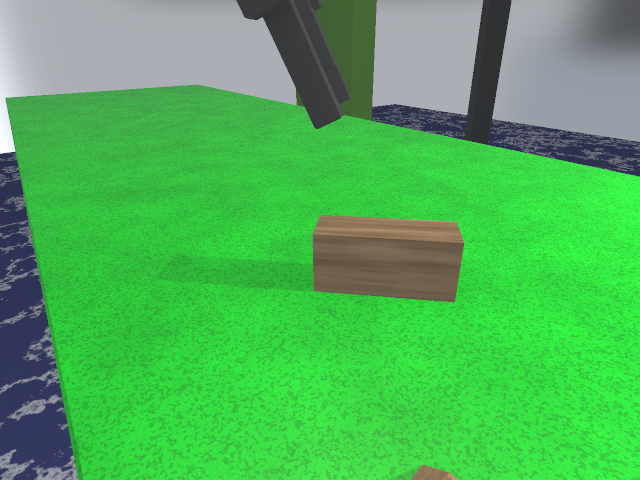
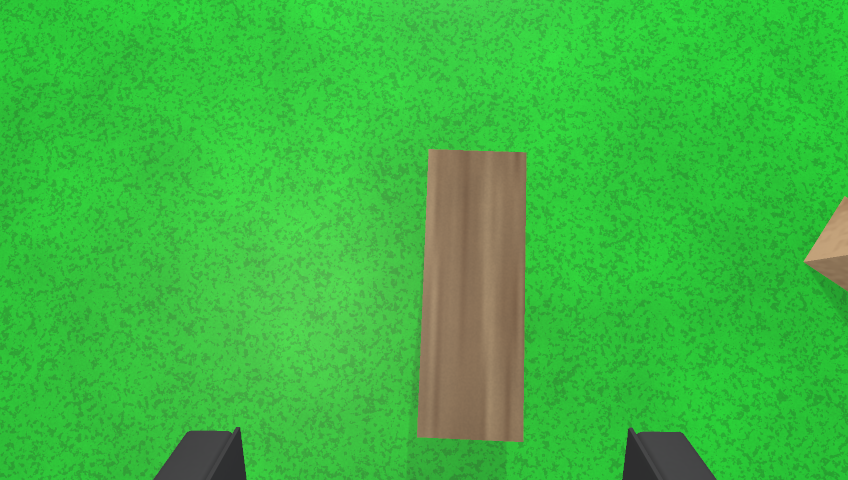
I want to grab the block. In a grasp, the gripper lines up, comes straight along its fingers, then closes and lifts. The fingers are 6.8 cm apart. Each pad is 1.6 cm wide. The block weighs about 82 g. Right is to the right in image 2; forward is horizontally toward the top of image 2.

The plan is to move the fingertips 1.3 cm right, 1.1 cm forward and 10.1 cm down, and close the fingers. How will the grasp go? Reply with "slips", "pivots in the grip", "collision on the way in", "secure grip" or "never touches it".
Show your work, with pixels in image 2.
Open fingertips: (376, 360) and (558, 360)
Their height above the table: 1.5 cm
Way in: clear.
The fingers overlap it by 3.5 cm from their tips.
Width at the pads: 3.3 cm
Once gripped, the pads press on it head-on.
Weight: about 82 g
Center of mass: (469, 292)
The pads can hold that.
Answer: secure grip

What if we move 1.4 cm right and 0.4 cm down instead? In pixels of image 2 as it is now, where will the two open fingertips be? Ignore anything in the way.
(326, 458) and (689, 459)

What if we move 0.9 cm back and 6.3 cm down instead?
(319, 436) and (547, 437)

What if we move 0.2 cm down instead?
(250, 461) and (618, 462)
